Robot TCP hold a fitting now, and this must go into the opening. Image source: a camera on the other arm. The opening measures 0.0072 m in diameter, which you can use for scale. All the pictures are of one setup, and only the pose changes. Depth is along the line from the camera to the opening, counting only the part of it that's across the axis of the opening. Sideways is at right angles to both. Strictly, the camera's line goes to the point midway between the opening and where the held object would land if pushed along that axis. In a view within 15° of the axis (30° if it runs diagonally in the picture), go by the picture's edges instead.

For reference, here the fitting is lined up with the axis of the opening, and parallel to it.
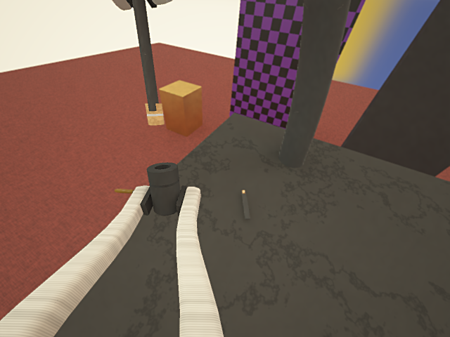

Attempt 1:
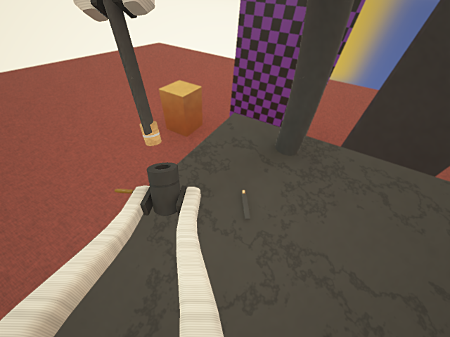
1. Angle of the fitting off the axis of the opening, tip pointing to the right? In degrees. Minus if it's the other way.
7
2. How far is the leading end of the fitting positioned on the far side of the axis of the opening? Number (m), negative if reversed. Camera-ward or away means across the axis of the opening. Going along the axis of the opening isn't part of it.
-0.0032
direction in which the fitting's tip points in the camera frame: [0.06, 0.86, 0.51]

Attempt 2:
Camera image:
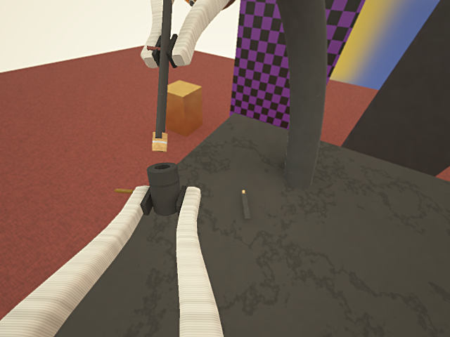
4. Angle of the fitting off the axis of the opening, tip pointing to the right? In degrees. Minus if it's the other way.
-11
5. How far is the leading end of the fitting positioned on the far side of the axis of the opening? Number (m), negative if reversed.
0.0036
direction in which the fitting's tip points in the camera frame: [-0.06, 1.00, 0.00]

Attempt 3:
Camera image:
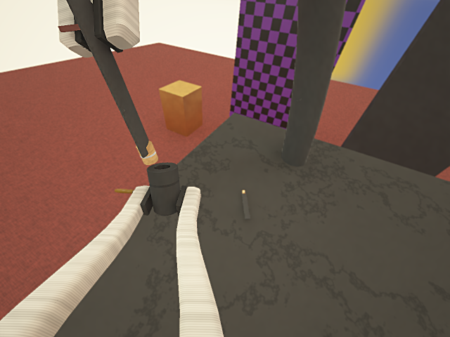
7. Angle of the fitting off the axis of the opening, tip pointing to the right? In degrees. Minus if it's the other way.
12
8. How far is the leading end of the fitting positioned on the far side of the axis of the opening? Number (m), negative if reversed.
-0.0002
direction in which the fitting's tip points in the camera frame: [0.09, 0.77, 0.63]

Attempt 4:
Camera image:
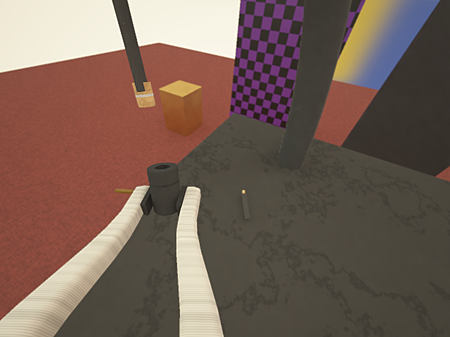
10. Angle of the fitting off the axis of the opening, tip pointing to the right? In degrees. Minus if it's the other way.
6
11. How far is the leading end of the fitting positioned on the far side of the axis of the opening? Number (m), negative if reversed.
-0.0024
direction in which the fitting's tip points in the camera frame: [0.06, 0.88, 0.48]
